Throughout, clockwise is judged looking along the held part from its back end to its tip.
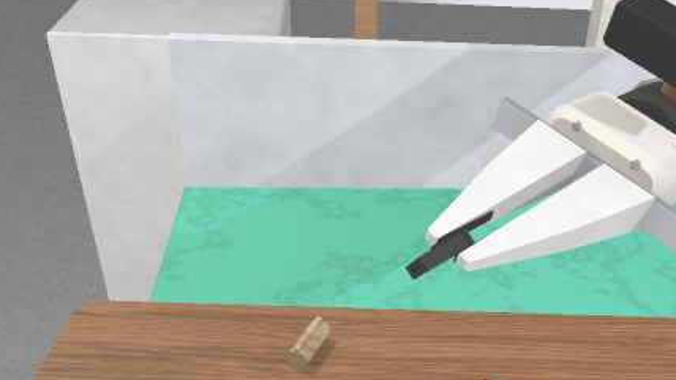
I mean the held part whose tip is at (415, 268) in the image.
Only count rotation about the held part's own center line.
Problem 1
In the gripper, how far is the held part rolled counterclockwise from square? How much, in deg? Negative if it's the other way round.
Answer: 25
